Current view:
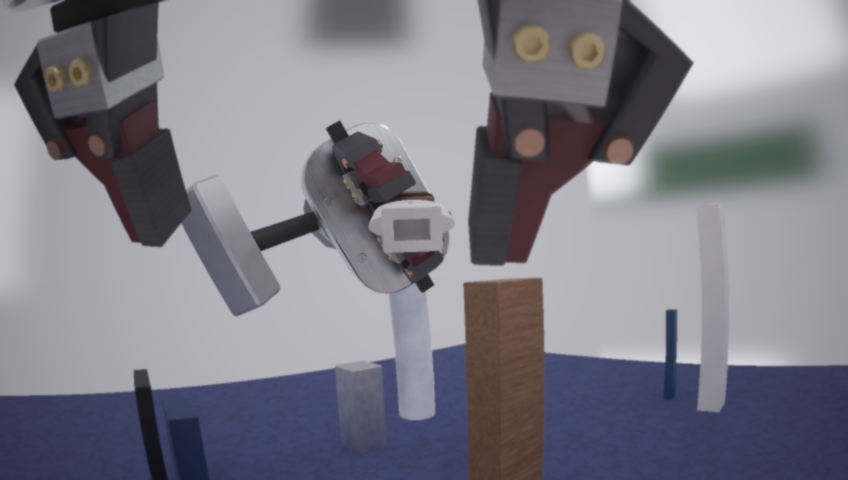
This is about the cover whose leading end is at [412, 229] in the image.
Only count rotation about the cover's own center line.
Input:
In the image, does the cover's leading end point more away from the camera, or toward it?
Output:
toward
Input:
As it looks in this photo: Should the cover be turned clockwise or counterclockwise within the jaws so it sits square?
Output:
counterclockwise
